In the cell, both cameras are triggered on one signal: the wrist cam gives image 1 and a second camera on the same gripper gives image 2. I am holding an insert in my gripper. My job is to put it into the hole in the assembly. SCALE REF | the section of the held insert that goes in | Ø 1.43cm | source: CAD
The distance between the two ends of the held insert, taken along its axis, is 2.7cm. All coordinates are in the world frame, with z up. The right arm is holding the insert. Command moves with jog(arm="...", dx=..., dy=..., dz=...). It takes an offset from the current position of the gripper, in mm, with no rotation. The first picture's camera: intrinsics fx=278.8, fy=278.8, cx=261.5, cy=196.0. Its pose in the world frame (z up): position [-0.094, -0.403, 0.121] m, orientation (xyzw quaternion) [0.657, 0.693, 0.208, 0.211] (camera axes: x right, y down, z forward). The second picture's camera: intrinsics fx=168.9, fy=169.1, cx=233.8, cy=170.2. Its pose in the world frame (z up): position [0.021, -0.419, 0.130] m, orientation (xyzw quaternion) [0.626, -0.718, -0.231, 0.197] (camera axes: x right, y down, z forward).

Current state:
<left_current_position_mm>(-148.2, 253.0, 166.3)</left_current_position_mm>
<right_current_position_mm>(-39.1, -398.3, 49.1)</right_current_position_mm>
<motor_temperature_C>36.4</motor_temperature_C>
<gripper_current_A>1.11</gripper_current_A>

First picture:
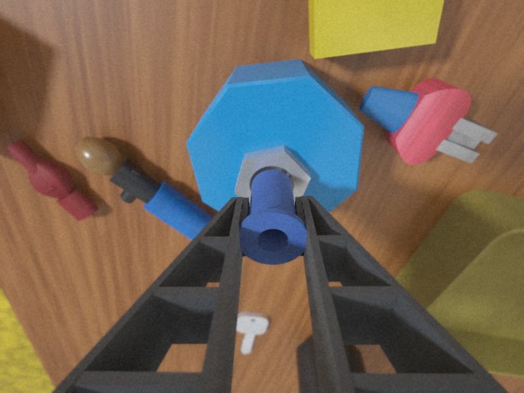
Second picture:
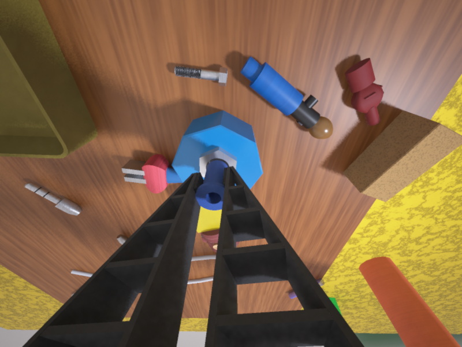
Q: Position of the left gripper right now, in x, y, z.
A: (-148.2, 253.0, 166.3)

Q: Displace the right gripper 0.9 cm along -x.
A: jog(arm="right", dx=-9.0, dy=0.0, dz=0.0)

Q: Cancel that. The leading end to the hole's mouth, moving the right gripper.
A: jog(arm="right", dx=0.0, dy=0.0, dz=-1.1)
